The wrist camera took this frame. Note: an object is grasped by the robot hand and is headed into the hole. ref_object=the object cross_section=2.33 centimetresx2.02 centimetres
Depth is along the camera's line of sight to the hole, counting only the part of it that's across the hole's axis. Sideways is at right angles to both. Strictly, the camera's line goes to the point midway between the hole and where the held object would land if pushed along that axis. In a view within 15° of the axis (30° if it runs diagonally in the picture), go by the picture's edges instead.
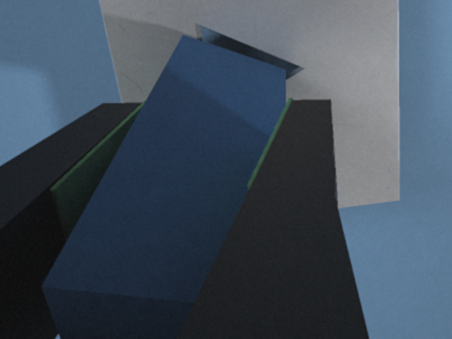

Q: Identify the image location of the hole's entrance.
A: (238, 73)

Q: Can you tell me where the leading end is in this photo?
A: (224, 77)

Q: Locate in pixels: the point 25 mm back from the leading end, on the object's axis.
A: (204, 149)

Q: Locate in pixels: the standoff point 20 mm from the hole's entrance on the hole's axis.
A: (213, 125)

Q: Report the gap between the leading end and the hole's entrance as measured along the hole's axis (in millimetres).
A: 1.7 mm

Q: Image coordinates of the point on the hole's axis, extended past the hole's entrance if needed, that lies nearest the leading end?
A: (236, 77)

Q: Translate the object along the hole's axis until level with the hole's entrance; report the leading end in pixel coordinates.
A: (226, 74)

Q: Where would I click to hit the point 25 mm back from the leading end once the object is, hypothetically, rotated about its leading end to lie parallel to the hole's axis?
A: (186, 150)

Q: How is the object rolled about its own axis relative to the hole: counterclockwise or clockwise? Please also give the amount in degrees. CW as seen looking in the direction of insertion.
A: 0°

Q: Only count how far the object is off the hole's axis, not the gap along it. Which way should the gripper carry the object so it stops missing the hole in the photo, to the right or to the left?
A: It should carry it to the right.

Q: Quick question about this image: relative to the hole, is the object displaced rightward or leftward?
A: It's displaced leftward.

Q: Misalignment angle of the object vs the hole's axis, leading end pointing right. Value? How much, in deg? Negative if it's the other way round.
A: -6

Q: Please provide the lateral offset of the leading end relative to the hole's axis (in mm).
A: 2.6 mm
